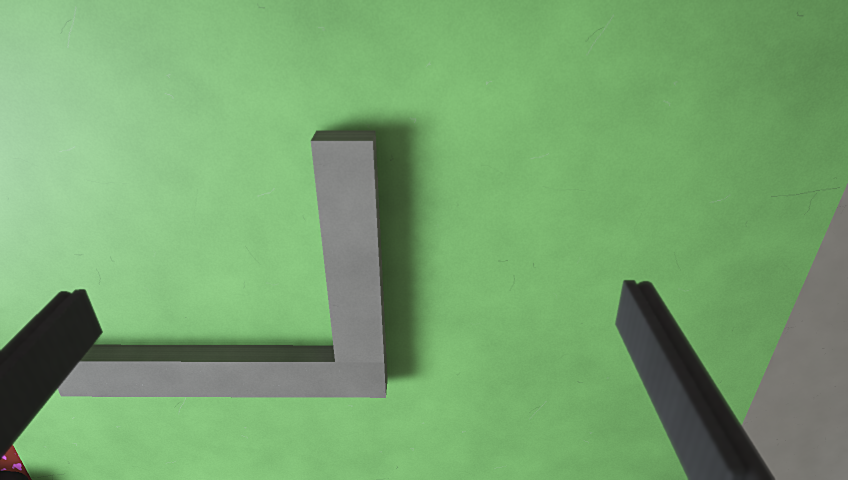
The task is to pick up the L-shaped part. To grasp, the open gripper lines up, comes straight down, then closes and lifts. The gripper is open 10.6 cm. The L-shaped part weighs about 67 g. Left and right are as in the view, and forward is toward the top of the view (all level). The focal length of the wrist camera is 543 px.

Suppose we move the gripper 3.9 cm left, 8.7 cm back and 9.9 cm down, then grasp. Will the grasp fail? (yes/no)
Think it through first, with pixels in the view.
Open fingertips: (185, 330) and (425, 327)
Their height above the table: 1.7 cm
Way in: clear.
Between the pads: nothing. They close 0.5 cm short of it.
Answer: yes
